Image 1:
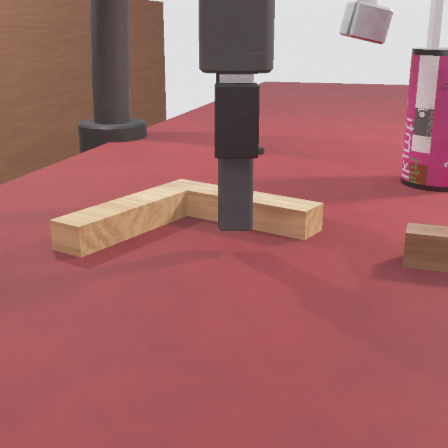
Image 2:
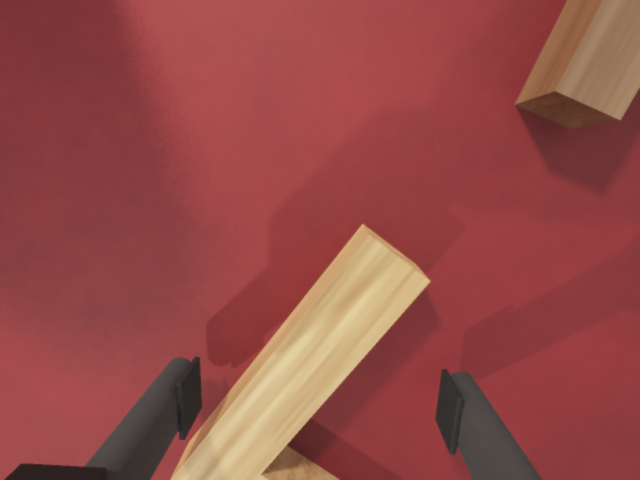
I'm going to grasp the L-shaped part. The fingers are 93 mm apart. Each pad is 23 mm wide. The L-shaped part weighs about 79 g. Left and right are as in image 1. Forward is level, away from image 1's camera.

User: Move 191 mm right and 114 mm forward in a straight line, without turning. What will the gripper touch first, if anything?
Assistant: The L-shaped part
